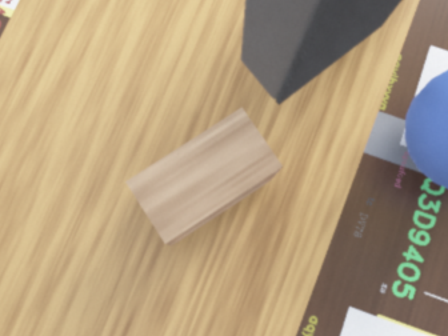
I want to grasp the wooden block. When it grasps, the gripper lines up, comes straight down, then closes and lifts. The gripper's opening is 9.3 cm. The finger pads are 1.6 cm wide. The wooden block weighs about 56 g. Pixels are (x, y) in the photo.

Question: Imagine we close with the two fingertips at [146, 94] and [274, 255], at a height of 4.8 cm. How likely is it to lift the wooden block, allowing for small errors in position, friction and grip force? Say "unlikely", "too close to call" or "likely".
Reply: unlikely
